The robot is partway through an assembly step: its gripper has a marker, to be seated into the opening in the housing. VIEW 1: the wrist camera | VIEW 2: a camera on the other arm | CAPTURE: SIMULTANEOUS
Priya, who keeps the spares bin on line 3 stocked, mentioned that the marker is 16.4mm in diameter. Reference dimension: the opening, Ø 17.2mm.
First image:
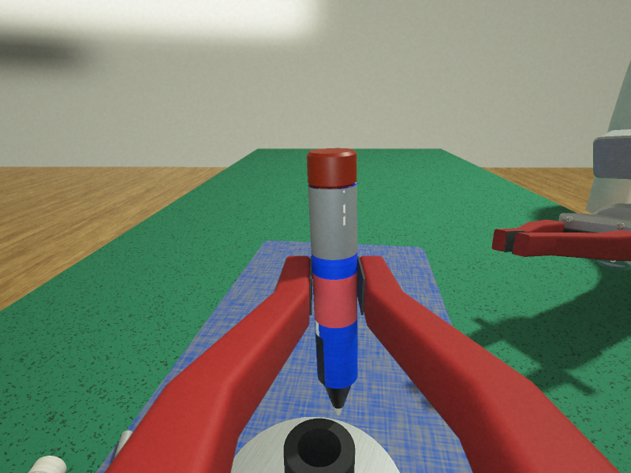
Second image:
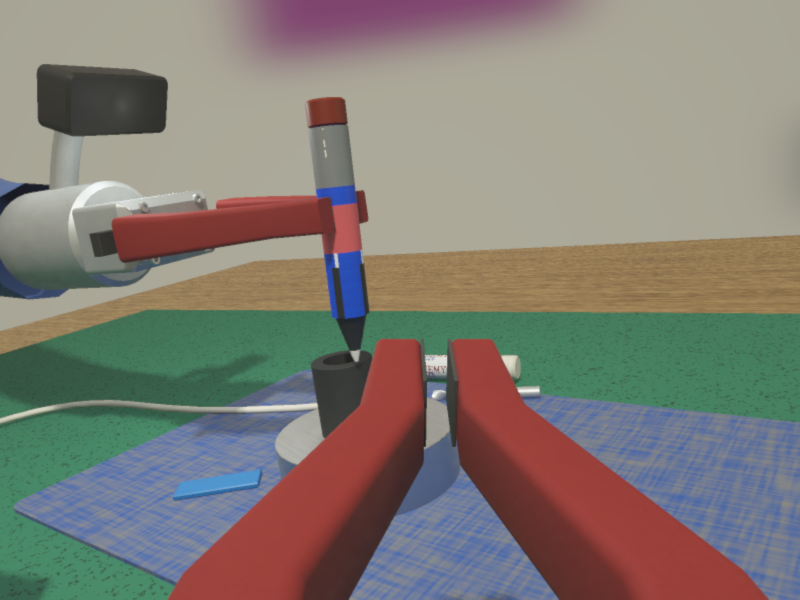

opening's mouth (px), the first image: (319, 446)
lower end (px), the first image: (338, 413)
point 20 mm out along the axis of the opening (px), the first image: (319, 407)
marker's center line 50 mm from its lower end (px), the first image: (335, 311)
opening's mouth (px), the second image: (341, 359)
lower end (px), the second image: (356, 361)
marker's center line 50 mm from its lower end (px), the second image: (342, 246)
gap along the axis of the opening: 2.2 mm
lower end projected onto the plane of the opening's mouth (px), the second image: (357, 365)
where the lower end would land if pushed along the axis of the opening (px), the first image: (338, 417)
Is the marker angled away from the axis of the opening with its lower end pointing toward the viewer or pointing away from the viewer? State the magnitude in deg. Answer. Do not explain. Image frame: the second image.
toward, 1.2°
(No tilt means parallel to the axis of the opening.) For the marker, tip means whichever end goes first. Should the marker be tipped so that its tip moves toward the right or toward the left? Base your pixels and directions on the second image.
Its tip should move toward the right.
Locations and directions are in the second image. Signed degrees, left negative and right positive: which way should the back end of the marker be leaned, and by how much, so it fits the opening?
-1.7°
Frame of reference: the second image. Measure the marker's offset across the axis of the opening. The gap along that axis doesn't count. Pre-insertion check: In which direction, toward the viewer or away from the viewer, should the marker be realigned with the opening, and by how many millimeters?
Away from the viewer, 14.7 mm
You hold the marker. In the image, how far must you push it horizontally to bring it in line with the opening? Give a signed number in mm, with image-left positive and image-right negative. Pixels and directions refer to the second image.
+6.5 mm
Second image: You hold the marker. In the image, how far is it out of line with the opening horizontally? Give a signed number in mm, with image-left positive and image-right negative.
-6.5 mm
